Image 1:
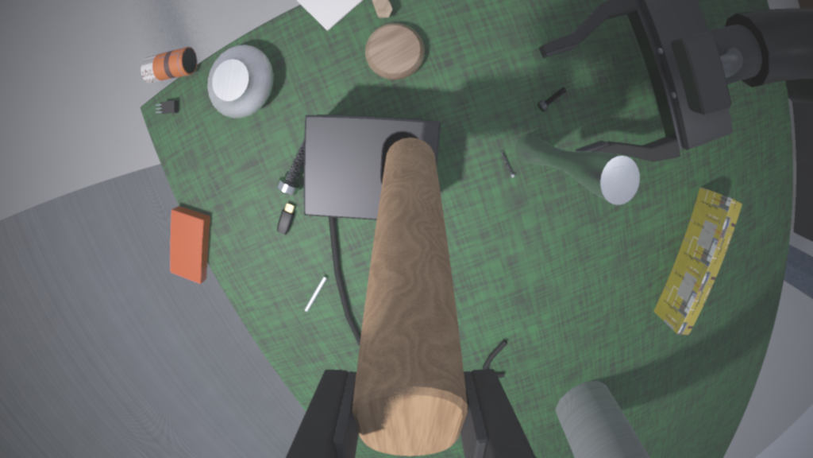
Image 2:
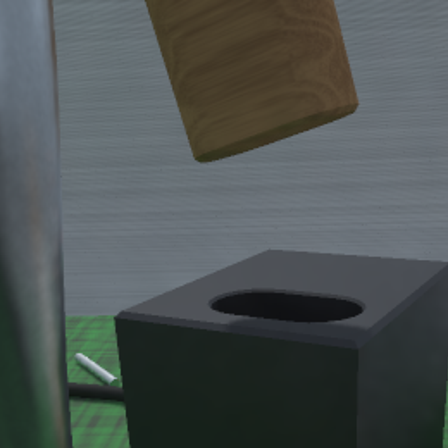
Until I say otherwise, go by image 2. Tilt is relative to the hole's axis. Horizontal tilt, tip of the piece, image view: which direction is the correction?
Left
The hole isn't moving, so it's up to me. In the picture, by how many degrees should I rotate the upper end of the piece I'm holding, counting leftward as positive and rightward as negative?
-15°
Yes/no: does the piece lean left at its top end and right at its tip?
yes
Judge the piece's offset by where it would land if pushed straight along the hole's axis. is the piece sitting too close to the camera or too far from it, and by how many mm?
too close to the camera, 4.9 mm
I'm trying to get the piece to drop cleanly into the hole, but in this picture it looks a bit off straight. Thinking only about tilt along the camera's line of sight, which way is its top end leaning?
Away from the camera
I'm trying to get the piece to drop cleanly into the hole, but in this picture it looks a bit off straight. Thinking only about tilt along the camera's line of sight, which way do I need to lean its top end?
Toward the camera
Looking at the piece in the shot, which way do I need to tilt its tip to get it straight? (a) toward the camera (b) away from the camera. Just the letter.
b
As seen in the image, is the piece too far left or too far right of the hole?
Too far left
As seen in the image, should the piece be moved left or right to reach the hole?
Right
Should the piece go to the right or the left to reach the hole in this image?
The right
